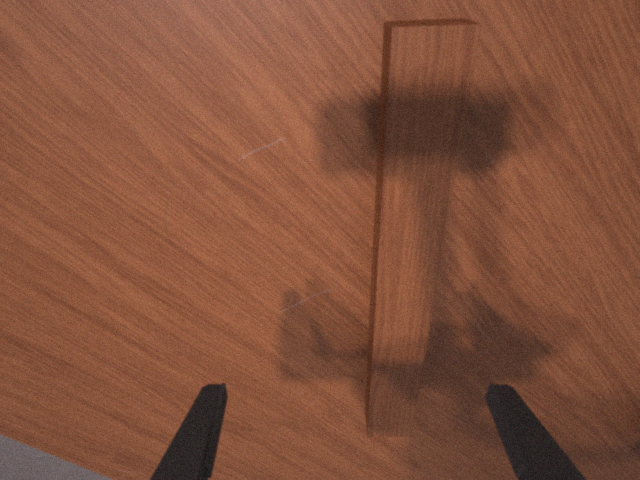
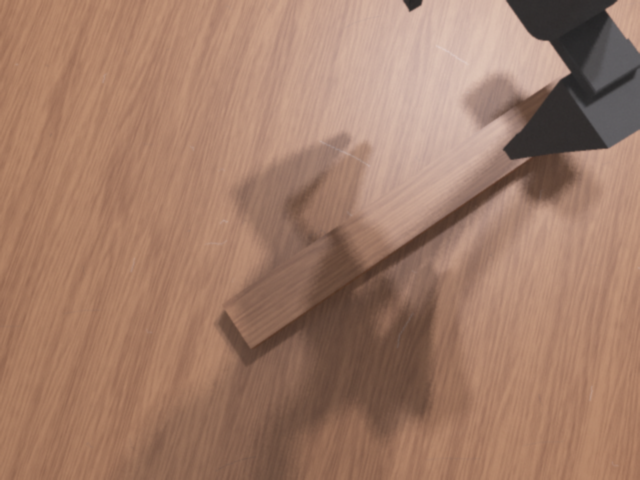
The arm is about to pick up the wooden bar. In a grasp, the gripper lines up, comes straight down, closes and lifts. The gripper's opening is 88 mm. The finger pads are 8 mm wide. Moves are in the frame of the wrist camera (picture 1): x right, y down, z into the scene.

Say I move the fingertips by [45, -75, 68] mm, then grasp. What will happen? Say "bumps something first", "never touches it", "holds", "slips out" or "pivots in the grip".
holds
